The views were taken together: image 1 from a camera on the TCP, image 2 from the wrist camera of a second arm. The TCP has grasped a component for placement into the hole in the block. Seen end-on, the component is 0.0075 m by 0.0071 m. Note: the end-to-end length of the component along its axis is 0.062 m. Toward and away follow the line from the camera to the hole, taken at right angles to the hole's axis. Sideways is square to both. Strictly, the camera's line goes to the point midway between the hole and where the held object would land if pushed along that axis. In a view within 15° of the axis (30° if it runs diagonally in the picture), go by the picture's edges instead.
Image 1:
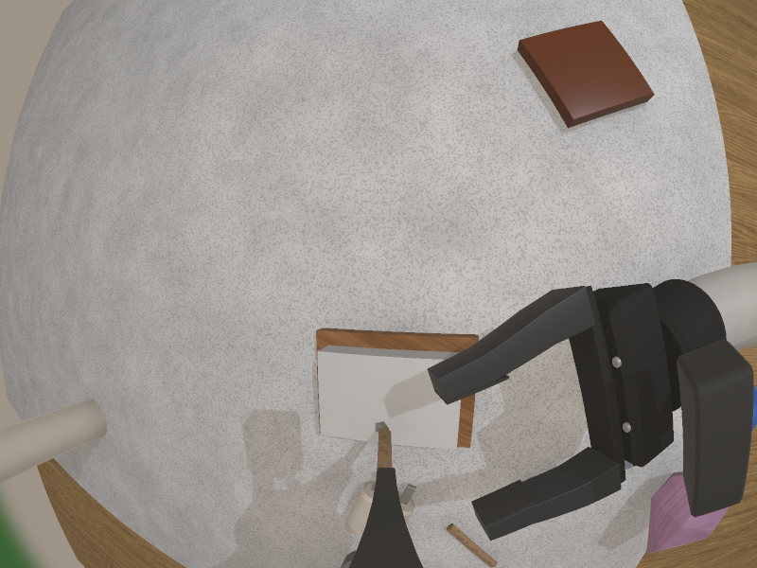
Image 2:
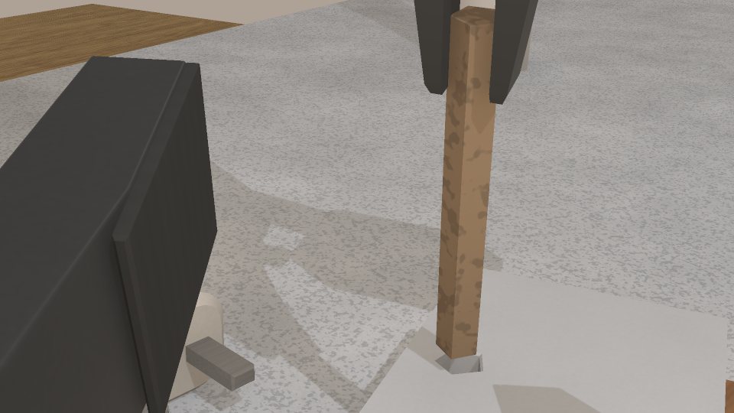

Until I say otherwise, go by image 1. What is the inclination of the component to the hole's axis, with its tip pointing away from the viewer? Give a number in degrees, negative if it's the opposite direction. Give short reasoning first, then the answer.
Tip at [384, 432]
30 mm back along its center line: [384, 455]
If it were straight, that would be at [371, 456]
The difference has a component of 5.6 px toward the viewer
At about 1.58 px/mm, that's 5.6 / 1.58 = 3.5 mm
Its rear end leans asin(3.5 / 30) = 7° that way, so its tip points away from the viewer
Answer: +7

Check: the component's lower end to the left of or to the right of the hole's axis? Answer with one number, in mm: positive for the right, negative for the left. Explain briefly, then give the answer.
Tip at [384, 432], hole at [381, 428]
Gap along the axis ≈ 5.0 mm
Pushed straight in, it lands at [386, 428]
Its miss has a component of 4.5 px to the right
Scale that way ≈ 1.64 px/mm
Offset = 4.5 / 1.64 = 2.7 mm
Answer: +2.7

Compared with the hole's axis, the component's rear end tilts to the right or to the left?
right

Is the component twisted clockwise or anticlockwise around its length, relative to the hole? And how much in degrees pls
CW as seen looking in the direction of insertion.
1 degree anticlockwise

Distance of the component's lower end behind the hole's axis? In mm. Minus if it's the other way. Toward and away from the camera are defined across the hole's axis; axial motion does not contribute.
-1.4

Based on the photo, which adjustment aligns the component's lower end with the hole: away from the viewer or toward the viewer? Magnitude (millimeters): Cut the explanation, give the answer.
1.4 mm away
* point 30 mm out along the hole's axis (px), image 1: [368, 451]
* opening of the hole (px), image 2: [459, 360]
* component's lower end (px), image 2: [457, 344]
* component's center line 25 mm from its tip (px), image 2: [464, 231]
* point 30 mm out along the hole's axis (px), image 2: [473, 210]
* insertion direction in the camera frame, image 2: [-0.04, 0.93, 0.37]
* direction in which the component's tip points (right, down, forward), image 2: [0.01, 0.83, 0.56]
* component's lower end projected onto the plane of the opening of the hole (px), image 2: [455, 368]

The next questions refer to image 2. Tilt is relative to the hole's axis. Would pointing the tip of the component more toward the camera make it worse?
No

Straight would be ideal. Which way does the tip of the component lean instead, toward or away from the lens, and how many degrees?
Away from the lens, 13°
